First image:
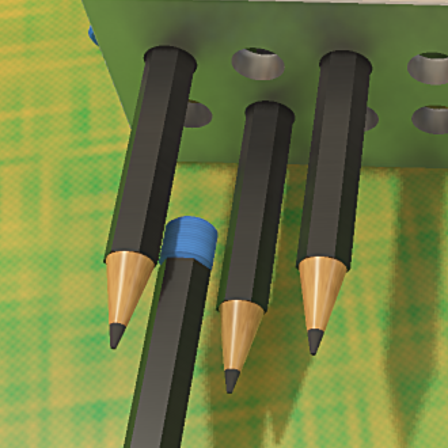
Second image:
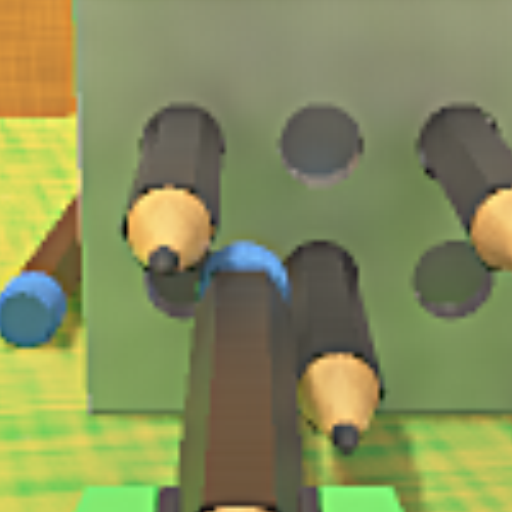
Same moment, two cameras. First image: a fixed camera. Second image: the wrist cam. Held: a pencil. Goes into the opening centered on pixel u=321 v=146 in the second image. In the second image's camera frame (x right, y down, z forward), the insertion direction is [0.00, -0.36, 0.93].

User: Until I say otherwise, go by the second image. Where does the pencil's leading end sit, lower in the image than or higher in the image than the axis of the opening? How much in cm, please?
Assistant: lower, 1.02 cm
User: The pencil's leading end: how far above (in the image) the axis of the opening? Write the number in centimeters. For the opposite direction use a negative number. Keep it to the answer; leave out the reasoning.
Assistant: -1.02
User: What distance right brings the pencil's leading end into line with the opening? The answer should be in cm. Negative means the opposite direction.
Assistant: +1.07
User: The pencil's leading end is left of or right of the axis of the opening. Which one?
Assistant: left
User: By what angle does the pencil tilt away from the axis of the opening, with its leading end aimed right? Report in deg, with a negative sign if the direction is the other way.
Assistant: 0
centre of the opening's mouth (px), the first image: [258, 64]
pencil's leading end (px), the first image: [192, 227]
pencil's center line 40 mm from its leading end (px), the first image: [159, 405]
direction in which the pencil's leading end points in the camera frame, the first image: [0.04, -0.84, 0.55]
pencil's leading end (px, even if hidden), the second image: [243, 285]
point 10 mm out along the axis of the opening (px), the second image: [324, 160]
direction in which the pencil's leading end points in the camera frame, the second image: [0.01, -0.36, 0.93]
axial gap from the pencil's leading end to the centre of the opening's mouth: 3.50 cm
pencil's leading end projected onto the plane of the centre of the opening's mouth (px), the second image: [242, 219]
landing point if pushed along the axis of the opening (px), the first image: [216, 91]
